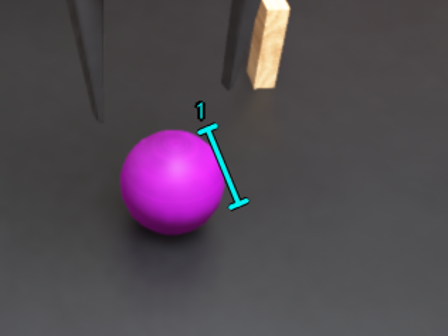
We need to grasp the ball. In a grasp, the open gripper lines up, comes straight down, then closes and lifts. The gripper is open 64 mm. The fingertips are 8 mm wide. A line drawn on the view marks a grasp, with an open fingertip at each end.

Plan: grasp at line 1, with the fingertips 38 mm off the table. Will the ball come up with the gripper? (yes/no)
no
